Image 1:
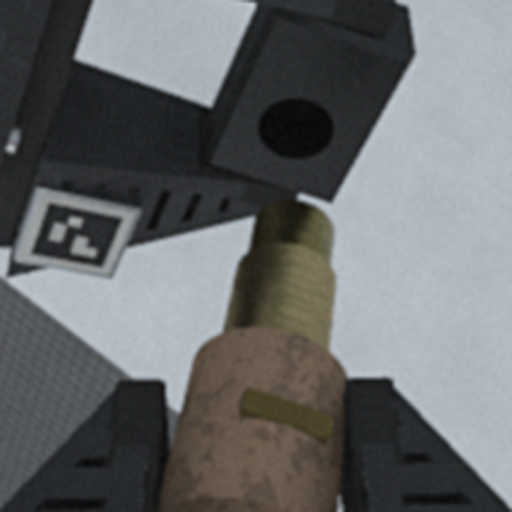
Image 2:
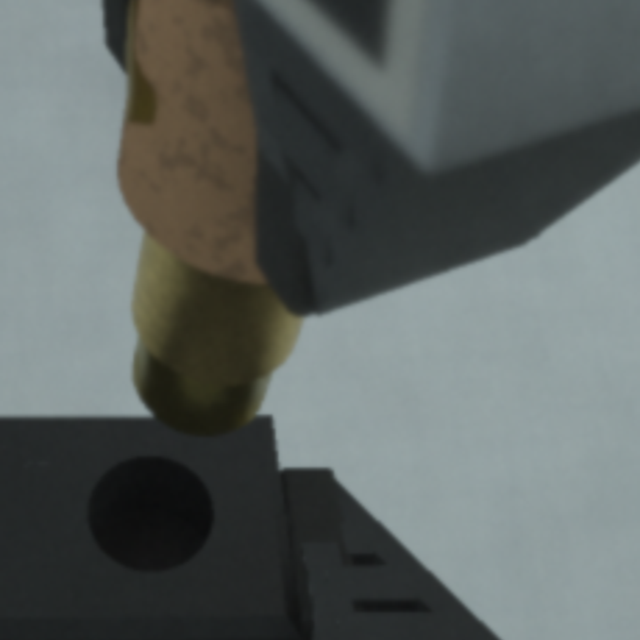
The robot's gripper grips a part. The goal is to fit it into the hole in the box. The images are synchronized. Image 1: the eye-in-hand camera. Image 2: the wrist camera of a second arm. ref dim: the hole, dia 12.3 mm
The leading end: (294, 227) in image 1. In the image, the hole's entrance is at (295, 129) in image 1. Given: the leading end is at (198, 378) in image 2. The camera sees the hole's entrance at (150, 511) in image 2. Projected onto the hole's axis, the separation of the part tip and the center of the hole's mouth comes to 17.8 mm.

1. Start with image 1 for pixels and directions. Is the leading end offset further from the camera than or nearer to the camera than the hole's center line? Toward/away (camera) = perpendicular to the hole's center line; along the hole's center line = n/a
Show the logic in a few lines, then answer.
Image 1: leading end at (294, 227), hole at (295, 129)
Image 2: leading end at (198, 378), hole at (150, 511)
Let g be the gap along the axis, d the offset away from image 1's camera, and s the offset to the right in image 1
s ≈ 0.4 mm
In image 1 it looks 14.2 mm out along the axis: 0.61 g + 0.8 d = 14.2
In image 2 it looks 3.8 mm across the axis (right is positive): 0.92 d - 0.39 s = 3.8
Solving: g = 17.6 mm, d = 4.3 mm
=> Further

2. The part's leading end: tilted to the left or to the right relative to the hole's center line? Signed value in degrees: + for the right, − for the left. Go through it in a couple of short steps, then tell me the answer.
Leading end at (294, 227)
30 mm back along its center line: (264, 411)
If it were straight, that would be at (287, 402)
The difference has a component of 22.7 px to the left
At about 8.36 px/mm, that's 22.7 / 8.36 = 2.7 mm
Its tail end leans asin(2.7 / 30) = 5° that way, so its leading end points to the right
=> 5

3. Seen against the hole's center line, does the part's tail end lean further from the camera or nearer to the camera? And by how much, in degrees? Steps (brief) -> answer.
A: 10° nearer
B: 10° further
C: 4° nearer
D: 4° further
If it were straight, the part would be seen about 43° from end-on
It's seen about 47° from end-on
Its tail end leans 47 - 43 = 4° further from the camera, so its leading end points nearer to the camera
=> D

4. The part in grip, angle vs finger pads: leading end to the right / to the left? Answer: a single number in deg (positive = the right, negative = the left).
9
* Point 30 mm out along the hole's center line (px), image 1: (289, 266)
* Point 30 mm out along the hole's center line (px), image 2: (158, 301)
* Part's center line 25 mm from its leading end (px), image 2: (248, 181)
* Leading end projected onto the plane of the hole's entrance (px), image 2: (189, 493)
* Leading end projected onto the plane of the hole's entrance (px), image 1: (297, 150)

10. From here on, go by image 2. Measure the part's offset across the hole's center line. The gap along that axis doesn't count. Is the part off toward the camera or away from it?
away

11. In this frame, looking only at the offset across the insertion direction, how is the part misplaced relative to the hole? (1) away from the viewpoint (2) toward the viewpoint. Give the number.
1
